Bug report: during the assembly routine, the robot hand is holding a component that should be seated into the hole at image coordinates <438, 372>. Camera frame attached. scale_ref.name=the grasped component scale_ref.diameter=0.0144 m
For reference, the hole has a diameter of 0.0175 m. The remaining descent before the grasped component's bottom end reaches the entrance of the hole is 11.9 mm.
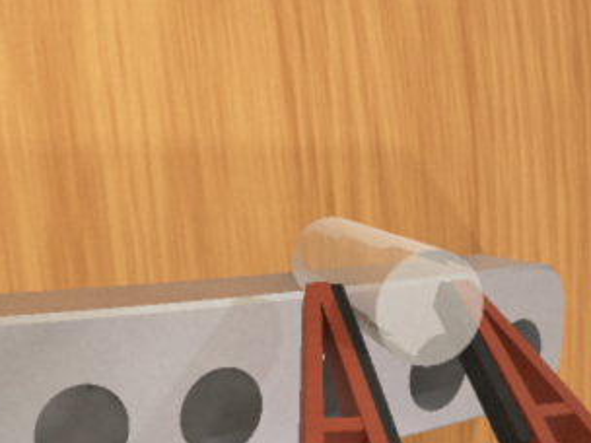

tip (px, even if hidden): (329, 257)
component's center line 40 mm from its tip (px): (411, 298)
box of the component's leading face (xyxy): [294, 220, 364, 294]
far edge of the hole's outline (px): (463, 378)
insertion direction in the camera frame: [-0.35, -0.04, 0.93]
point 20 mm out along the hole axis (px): (505, 393)
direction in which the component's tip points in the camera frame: [0.01, -0.05, 1.00]
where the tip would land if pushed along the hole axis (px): (292, 250)
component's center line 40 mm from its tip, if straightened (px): (499, 288)
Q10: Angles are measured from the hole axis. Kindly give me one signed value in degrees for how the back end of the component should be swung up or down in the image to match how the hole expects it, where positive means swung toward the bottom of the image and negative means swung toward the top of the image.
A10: -7°
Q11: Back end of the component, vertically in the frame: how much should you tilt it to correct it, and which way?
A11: 7°, up
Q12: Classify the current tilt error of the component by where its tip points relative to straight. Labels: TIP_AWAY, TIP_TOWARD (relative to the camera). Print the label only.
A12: TIP_AWAY
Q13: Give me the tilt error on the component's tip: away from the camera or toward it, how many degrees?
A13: Away from the camera, 20°
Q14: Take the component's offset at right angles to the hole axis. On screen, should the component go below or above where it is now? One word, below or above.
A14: below
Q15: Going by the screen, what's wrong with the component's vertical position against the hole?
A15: It's high
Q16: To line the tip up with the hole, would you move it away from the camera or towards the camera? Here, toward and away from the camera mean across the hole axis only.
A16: away
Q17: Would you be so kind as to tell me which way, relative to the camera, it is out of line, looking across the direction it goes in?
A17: Toward the camera
